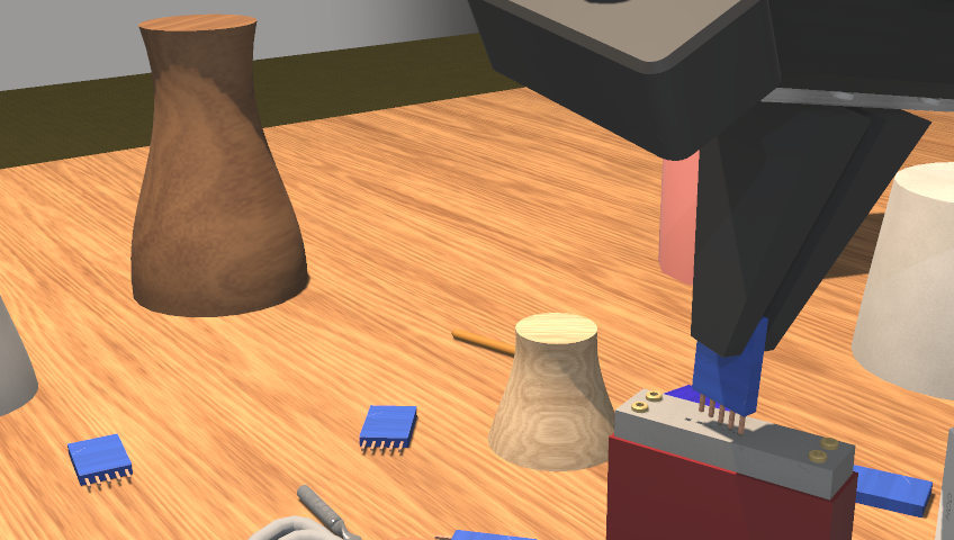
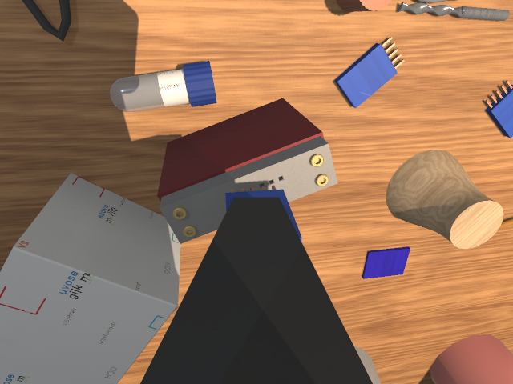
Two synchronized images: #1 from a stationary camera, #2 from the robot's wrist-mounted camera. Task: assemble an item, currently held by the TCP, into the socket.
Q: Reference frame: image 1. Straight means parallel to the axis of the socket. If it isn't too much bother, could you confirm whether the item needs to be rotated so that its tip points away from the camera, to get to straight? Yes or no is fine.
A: No
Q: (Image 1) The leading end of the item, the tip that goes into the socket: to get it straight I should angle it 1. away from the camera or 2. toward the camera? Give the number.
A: 2
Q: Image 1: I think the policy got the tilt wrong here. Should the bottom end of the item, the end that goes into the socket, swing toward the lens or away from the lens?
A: toward
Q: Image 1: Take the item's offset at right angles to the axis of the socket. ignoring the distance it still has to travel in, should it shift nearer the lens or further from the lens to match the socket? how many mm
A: further from the lens, 3.3 mm
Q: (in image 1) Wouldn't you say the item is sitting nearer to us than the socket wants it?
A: Yes
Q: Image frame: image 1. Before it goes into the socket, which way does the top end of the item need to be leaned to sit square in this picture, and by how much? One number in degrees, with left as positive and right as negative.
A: 3°
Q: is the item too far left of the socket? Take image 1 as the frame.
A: no
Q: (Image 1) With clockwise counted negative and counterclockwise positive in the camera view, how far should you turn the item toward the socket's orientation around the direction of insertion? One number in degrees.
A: +18°
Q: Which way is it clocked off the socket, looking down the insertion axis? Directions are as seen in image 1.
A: Clockwise
